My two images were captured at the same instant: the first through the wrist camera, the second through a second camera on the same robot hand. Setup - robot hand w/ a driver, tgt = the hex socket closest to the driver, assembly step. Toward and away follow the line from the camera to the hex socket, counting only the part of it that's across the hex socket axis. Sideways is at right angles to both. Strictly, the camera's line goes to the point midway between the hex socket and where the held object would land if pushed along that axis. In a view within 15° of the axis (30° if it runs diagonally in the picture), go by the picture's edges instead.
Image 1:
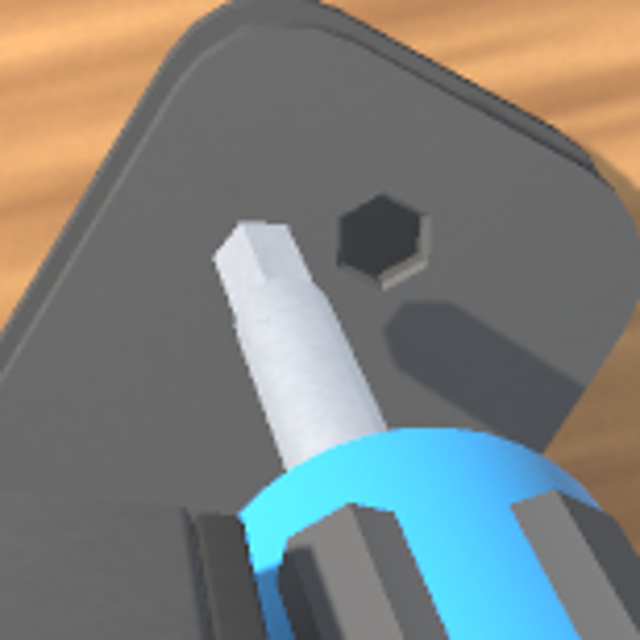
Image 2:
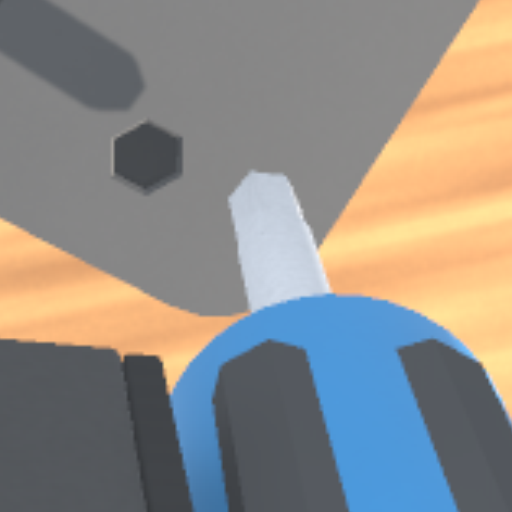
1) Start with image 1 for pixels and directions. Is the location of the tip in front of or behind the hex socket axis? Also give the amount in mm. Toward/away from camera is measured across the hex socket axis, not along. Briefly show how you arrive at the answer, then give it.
Image 1: tip at (257, 257), hex socket at (383, 242)
Image 2: tip at (263, 201), hex socket at (146, 157)
Let g be the gap along the axis, d the offset away from image 1's camera, and s the offset to the right in image 1
s ≈ -8.6 mm
In image 1 it looks -2.3 mm out along the axis: 0.39 g + 0.92 d + 0.06 s = -2.3
In image 2 it looks 6.1 mm out along the axis: 0.38 g - 0.92 d + 0.1 s = 6.1
Solving: g = 6.7 mm, d = -4.8 mm
=> 4.8 mm in front

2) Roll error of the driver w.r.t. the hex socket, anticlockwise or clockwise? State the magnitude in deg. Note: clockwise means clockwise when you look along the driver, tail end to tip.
23° anticlockwise

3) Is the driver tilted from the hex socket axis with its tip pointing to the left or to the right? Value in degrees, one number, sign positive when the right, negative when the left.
-2

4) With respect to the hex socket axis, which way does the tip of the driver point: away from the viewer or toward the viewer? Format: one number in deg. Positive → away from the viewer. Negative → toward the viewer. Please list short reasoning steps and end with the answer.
Tip at (257, 257)
30 mm back along its center line: (348, 477)
If it were straight, that would be at (316, 458)
The difference has a component of 28.7 px away from the viewer
At about 16.35 px/mm, that's 28.7 / 16.35 = 1.8 mm
Its tail end leans asin(1.8 / 30) = 3° that way, so its tip points toward the viewer
=> -3
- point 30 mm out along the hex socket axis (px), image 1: (466, 429)
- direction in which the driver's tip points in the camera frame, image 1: [-0.08, -0.28, 0.96]
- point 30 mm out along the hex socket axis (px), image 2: (183, 307)
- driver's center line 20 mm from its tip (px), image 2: (289, 295)
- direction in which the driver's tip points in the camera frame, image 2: [0.05, -0.20, 0.98]
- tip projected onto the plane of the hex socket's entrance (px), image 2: (252, 172)
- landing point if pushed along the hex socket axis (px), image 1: (247, 222)

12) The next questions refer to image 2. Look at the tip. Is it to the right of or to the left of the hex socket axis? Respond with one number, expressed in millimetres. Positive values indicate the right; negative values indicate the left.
8.8

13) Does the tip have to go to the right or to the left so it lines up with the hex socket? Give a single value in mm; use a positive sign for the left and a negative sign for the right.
8.8
